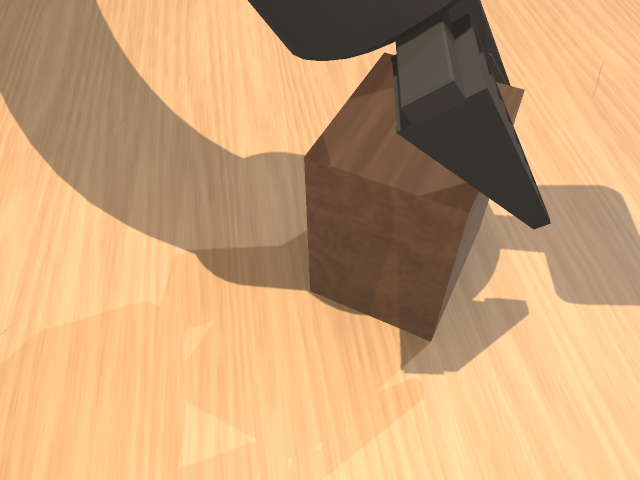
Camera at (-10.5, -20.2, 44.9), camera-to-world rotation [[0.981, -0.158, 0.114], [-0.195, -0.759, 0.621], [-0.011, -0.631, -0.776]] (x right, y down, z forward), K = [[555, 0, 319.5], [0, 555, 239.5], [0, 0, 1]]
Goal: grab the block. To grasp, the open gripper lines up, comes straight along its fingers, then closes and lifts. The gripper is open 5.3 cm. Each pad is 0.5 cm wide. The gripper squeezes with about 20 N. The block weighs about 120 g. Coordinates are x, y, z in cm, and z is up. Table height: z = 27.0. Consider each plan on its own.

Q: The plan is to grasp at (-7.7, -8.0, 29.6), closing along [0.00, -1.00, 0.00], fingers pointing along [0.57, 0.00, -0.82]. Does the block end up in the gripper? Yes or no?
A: No

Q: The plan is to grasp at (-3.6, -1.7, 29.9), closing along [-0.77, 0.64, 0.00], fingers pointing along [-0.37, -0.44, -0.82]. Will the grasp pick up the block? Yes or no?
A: No
